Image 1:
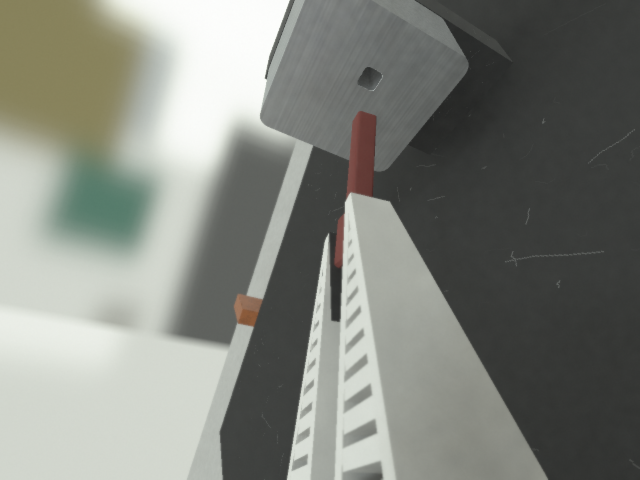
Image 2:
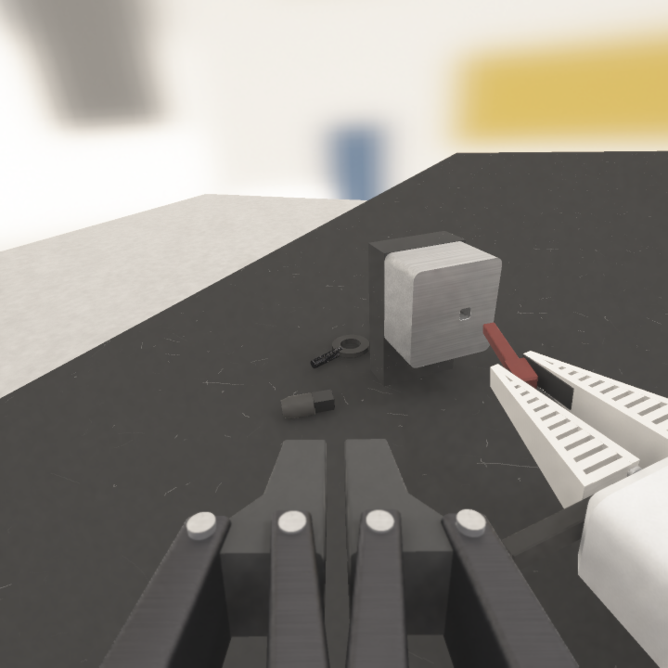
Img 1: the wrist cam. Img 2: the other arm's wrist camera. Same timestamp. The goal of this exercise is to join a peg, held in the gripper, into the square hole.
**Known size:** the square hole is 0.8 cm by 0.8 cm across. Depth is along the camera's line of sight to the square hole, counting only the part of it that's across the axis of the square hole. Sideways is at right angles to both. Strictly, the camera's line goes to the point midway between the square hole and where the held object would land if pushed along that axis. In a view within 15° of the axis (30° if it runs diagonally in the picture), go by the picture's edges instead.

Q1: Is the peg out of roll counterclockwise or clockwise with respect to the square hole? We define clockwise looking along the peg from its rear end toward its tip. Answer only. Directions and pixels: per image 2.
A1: Counterclockwise
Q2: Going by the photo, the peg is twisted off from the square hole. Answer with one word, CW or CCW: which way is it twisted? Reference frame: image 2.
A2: CCW
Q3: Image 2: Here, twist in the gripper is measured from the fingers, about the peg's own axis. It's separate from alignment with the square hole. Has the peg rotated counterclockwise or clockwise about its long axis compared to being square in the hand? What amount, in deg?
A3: 0°
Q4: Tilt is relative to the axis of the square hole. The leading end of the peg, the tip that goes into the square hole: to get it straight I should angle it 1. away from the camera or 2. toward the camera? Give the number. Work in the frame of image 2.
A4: 2
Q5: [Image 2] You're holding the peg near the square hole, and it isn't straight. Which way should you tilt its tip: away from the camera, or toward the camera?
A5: toward
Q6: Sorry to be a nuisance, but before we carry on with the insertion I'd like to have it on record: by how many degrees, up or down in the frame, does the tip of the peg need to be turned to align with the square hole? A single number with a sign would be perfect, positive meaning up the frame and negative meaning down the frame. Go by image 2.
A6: -13°
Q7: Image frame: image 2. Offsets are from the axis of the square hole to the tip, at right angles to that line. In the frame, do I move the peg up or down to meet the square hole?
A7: down
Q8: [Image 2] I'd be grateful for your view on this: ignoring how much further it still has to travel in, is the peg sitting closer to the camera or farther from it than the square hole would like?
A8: closer
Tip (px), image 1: (364, 118)
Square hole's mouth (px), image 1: (370, 79)
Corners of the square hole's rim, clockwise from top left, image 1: (366, 65), (384, 74), (372, 92), (356, 83)
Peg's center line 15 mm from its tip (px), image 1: (362, 154)
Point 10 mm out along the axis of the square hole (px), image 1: (372, 92)
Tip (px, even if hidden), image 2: (488, 327)
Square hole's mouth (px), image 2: (465, 313)
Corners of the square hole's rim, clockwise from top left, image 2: (460, 309), (471, 307), (469, 318), (459, 320)
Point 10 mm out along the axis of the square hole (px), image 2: (474, 320)
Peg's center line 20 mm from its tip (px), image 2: (500, 346)
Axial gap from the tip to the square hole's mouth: 26.7 mm
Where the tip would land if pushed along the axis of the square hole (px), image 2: (462, 309)
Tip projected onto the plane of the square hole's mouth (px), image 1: (359, 81)
